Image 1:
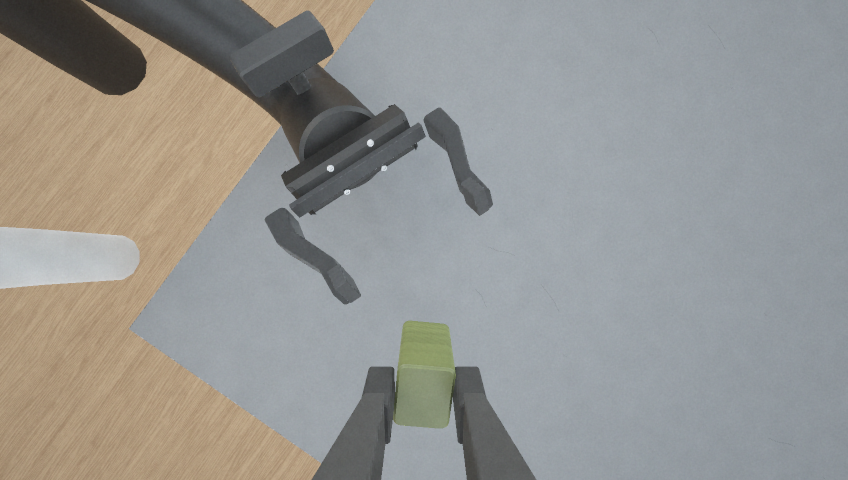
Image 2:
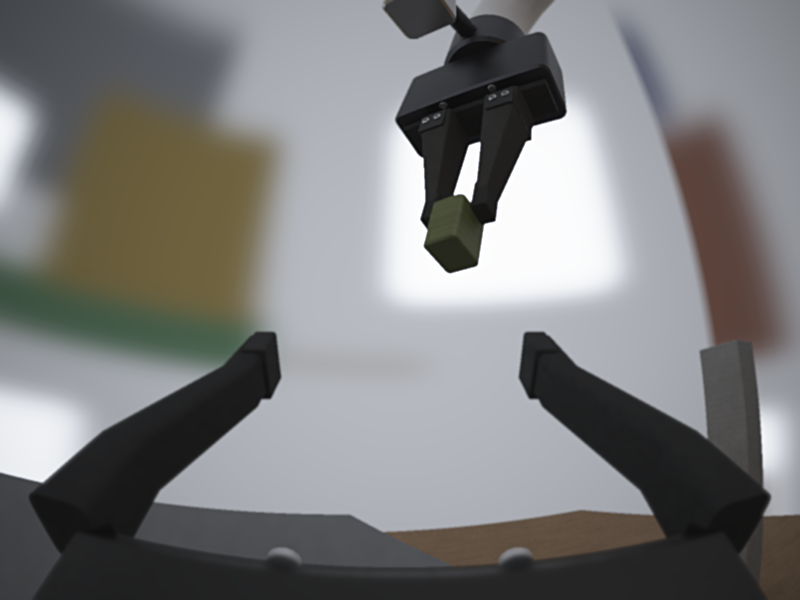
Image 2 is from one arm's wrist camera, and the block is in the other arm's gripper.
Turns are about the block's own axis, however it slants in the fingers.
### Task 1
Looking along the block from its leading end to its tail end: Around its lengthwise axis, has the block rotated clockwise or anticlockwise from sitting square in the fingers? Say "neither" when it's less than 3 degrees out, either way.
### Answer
Anticlockwise
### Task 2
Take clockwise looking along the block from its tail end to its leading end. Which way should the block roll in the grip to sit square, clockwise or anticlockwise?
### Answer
Anticlockwise
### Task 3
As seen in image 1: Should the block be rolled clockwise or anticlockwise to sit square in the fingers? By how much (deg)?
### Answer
6 degrees anticlockwise
